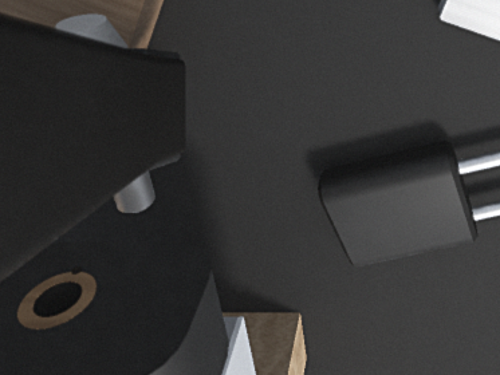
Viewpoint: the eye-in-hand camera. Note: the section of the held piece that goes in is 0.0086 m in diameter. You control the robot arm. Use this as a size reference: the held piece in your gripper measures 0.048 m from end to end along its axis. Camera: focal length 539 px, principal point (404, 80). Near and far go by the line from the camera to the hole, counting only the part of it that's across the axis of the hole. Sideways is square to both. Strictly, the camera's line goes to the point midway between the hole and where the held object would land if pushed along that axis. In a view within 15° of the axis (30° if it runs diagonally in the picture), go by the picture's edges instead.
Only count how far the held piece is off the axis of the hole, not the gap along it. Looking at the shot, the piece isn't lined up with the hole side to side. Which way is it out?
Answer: Right
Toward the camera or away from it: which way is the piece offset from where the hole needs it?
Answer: Away
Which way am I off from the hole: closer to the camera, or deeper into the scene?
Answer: Deeper into the scene.
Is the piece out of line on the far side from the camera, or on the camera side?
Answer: On the far side from the camera, 16.7 mm.
